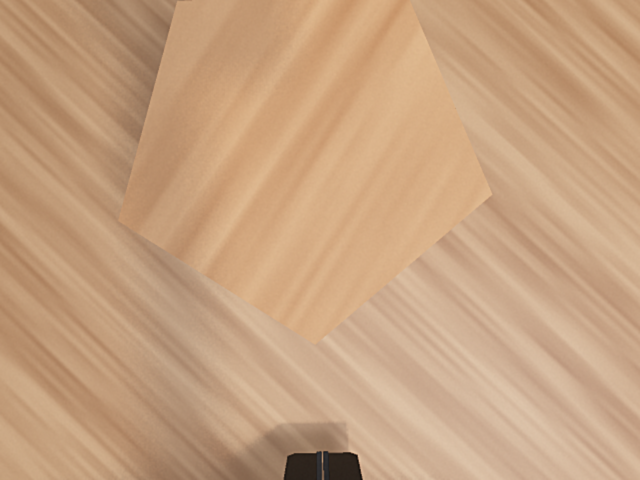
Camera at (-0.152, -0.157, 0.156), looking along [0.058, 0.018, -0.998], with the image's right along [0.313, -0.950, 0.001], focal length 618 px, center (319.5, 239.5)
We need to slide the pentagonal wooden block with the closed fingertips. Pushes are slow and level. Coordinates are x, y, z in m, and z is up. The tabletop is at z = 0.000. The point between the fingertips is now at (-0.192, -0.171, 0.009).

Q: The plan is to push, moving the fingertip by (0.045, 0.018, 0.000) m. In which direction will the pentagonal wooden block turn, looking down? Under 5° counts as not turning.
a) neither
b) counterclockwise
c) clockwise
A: a

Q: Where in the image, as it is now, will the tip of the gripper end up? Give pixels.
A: (309, 255)

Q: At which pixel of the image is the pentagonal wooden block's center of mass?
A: (303, 161)
